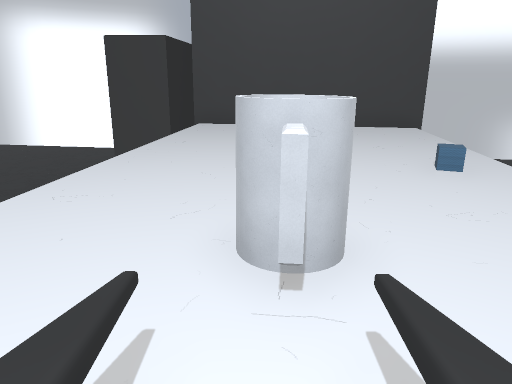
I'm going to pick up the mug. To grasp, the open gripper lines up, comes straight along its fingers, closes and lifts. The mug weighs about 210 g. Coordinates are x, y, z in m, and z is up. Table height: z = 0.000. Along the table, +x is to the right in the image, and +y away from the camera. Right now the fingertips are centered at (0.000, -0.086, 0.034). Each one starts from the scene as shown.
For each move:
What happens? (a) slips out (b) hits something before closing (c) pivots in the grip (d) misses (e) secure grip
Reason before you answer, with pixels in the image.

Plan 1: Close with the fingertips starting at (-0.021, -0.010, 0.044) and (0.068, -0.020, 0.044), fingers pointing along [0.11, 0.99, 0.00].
Open fingertips: (220, 195) and (383, 202)
Their height above the table: 0.044 m
Way in: clear.
The fingers overlap it by 0.031 m from their tips.
Width at the pads: 0.011 m
Once gripped, the pads press on it head-on.
Weight: about 210 g
Center of mass: (291, 188)
The pads can hold that.
Answer: e

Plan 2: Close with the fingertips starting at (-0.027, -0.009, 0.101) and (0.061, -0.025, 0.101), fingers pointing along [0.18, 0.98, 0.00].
Open fingertips: (207, 88) and (385, 91)
Their height above the table: 0.101 m
Way in: clear.
Between the pads: nothing. They close 0.001 m to the side of it.
Answer: d

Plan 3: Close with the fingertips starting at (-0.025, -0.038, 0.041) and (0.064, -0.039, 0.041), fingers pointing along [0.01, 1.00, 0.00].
Open fingertips: (205, 217) and (387, 219)
Their height above the table: 0.041 m
Way in: clear.
The fingers overlap it by 0.007 m from their tips.
Width at the pads: 0.011 m
Once gripped, the pads press on it head-on.
Weight: about 210 g
Center of mass: (291, 188)
The pads can hold that.
Answer: e

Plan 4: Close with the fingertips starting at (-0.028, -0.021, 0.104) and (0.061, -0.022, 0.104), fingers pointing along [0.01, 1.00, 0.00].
Open fingertips: (201, 84) and (384, 85)
Their height above the table: 0.104 m
Way in: clear.
Between the pads: nothing. They close 0.016 m to the side of it.
Answer: d
